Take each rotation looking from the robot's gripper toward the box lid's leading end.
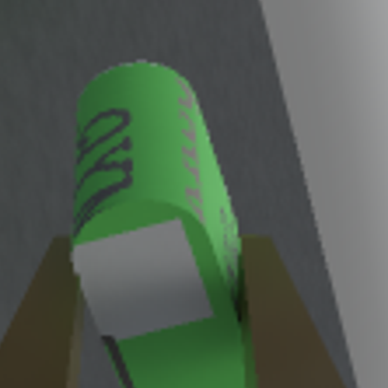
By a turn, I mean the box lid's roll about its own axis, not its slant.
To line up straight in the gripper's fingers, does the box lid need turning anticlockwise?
no
